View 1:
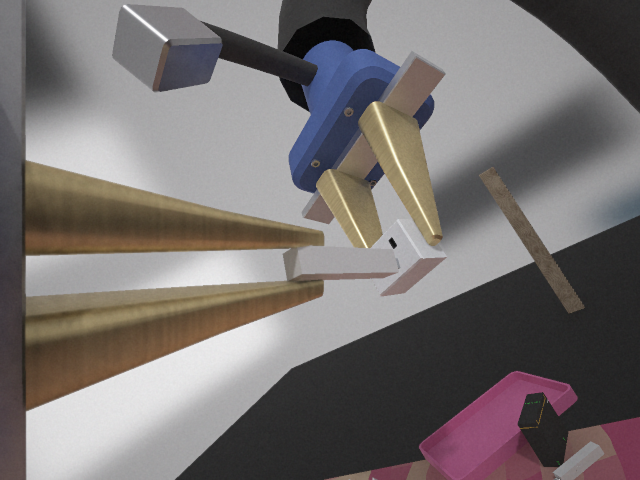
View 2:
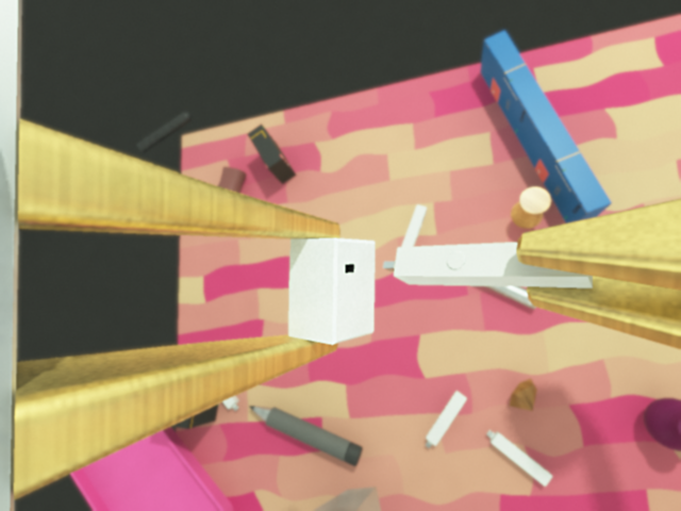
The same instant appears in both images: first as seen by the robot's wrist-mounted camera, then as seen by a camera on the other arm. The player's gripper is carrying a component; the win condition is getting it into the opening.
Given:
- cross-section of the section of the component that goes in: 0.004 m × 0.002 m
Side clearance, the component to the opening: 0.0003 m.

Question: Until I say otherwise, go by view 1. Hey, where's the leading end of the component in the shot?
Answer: [397, 263]
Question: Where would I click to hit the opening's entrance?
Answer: [392, 243]
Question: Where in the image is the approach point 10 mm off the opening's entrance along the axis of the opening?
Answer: [375, 243]
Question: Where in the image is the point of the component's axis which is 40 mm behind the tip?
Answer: [313, 263]
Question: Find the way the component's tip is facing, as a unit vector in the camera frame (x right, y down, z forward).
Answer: [0.77, 0.04, 0.64]
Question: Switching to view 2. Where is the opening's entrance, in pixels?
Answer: [349, 268]
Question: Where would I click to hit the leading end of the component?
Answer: [386, 266]
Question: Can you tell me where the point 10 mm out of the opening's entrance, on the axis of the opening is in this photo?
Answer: [382, 269]
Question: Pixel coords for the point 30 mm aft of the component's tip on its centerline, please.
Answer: [498, 265]
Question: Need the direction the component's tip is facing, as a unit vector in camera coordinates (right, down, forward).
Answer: [-0.79, 0.03, 0.61]
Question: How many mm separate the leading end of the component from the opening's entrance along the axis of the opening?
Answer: 5 mm
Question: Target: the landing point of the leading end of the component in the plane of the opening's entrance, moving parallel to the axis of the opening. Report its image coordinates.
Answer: [370, 266]
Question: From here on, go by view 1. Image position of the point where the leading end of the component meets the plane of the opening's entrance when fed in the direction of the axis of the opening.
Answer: [406, 263]
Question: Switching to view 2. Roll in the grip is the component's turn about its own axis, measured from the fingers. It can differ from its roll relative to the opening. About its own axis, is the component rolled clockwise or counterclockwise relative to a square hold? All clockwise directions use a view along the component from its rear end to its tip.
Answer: Counterclockwise
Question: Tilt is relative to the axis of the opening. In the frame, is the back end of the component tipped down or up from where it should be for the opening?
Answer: up
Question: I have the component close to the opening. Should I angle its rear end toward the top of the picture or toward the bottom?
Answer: Bottom
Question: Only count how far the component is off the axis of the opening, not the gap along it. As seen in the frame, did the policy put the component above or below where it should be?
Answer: Above
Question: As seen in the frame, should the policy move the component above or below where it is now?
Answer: Below
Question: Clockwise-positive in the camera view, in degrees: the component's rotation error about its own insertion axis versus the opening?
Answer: 17.6°
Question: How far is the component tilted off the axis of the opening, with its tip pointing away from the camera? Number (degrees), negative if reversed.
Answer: 1.5
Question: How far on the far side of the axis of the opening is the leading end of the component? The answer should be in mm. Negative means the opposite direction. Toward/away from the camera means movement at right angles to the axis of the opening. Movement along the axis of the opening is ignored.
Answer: 10
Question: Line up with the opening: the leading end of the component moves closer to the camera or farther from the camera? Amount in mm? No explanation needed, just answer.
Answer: Closer, 10 mm
